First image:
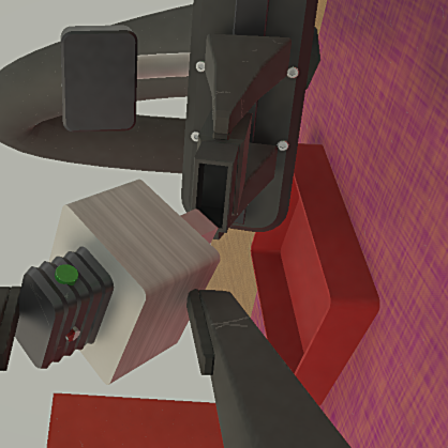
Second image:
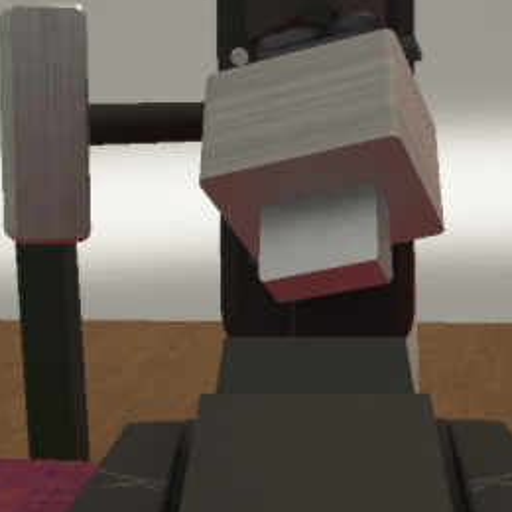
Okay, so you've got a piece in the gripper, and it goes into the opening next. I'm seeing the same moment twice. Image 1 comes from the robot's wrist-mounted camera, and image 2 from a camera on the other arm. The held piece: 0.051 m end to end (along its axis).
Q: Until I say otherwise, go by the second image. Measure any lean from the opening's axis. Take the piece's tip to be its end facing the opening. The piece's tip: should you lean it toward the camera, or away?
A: toward
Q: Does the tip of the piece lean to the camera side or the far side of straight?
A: It leans to the far side, by 32.2°.
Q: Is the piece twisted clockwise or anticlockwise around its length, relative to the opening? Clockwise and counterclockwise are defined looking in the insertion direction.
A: Clockwise
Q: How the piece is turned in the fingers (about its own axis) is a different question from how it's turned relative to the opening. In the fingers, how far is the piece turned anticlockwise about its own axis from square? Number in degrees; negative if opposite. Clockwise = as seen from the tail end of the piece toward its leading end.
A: -19.7
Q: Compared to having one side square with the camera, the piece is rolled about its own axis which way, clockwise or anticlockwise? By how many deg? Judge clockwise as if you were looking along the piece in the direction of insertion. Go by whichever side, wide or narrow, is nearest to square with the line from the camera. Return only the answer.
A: 19.5° clockwise
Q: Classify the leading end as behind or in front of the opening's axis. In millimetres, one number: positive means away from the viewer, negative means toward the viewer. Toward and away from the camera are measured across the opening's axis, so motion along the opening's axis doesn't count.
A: +0.1
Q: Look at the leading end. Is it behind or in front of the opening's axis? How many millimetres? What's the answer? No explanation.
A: 0.1 mm behind
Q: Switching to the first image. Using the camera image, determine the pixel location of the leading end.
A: (195, 244)
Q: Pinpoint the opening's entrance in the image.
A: (210, 196)
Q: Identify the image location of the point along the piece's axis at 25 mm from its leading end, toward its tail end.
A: (124, 278)
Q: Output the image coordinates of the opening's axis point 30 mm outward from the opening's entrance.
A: (194, 243)
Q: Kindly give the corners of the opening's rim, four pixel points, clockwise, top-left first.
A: (198, 162), (228, 166), (222, 228), (194, 224)
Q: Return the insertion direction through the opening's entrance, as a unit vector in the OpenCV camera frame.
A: [0.33, -0.35, 0.88]
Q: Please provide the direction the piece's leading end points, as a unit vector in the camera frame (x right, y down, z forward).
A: [0.78, -0.24, 0.58]
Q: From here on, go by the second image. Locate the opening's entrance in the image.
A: (314, 373)
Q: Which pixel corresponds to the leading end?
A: (325, 282)
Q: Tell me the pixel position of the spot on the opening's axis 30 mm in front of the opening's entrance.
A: (314, 274)
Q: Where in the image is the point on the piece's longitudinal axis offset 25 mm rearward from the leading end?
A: (324, 156)
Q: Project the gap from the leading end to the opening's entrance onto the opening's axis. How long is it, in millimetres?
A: 27.2 mm
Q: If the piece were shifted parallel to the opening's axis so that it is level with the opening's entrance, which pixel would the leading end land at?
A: (328, 373)
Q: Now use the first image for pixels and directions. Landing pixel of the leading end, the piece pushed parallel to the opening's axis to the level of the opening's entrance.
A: (210, 201)
